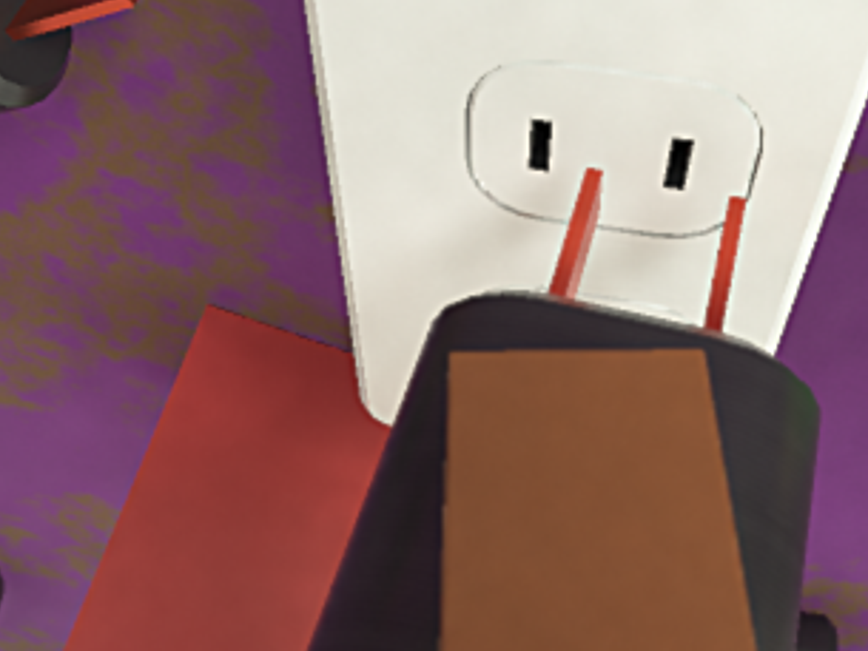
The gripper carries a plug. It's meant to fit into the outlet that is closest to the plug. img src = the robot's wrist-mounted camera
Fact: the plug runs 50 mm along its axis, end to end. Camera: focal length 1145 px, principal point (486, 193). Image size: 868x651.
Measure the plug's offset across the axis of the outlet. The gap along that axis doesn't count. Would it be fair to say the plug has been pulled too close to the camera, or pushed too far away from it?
pushed

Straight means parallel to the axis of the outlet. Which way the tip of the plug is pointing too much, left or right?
It points too much to the right.

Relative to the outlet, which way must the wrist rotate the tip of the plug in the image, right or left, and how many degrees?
Left, 6 degrees

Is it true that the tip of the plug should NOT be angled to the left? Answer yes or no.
no

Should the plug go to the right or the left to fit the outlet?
It should go to the left.
